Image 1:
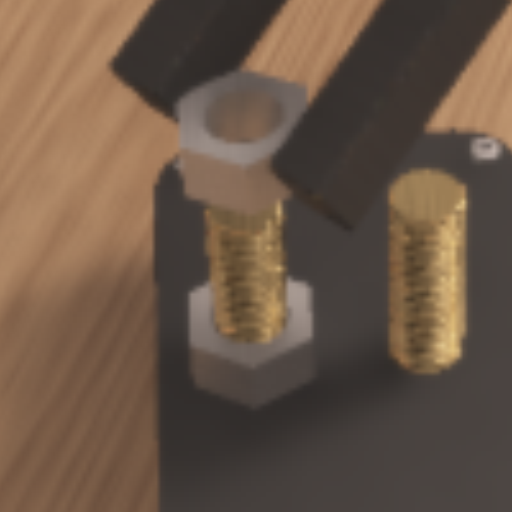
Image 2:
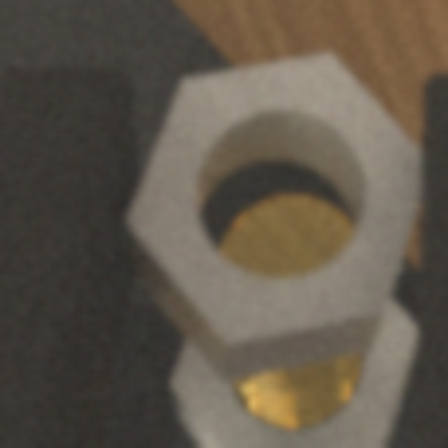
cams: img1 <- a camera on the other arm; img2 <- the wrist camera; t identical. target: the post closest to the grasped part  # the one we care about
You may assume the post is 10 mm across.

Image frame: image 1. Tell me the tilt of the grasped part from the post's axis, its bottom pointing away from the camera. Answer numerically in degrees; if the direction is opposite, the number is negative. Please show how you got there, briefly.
Bottom at [249, 167]
10 mm back along its center line: [242, 106]
If it were straight, that would be at [246, 109]
The difference has a component of 2.8 px away from the camera
At about 5.64 px/mm, that's 2.8 / 5.64 = 0.5 mm
Its back end leans asin(0.5 / 10) = 3° that way, so its bottom points toward the camera
So: -3

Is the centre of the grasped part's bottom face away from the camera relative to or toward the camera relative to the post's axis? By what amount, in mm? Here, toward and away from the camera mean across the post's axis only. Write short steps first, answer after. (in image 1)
Image 1: bottom at [249, 167], post at [243, 205]
Image 2: bottom at [274, 238], post at [291, 266]
Let g be the gap along the axis, d the offset away from image 1's camera, and s the offset to the right in image 1
s ≈ 1.0 mm
In image 1 it looks 4.7 mm out along the axis: 0.7 g + 0.71 d = 4.7
In image 2 it looks 1.8 mm out along the axis: 0.3 g - 0.75 d - 0.59 s = 1.8
Solving: g = 7.1 mm, d = -0.4 mm
So: Toward, 0.4 mm

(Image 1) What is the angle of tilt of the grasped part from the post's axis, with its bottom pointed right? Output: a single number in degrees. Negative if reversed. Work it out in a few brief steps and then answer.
Bottom at [249, 167]
10 mm back along its center line: [242, 106]
If it were straight, that would be at [246, 109]
The difference has a component of 4.0 px left
At about 8.2 px/mm, that's 4.0 / 8.2 = 0.5 mm
Its back end leans asin(0.5 / 10) = 3° that way, so its bottom points right
So: +3

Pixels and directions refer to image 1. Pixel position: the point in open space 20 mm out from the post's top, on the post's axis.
[237, 90]

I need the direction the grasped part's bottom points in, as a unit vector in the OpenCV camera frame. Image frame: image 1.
[0.05, 0.73, 0.68]

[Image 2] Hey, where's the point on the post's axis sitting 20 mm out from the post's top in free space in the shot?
[286, 157]

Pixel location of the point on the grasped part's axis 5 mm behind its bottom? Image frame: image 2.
[278, 211]

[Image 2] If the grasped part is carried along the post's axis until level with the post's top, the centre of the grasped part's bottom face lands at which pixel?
[276, 273]

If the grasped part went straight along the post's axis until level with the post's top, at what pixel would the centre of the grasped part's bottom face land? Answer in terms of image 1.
[251, 206]

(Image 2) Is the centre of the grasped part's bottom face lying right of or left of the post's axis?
Left

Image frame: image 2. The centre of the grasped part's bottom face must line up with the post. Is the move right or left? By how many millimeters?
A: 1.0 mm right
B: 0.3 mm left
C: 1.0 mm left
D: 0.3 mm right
A
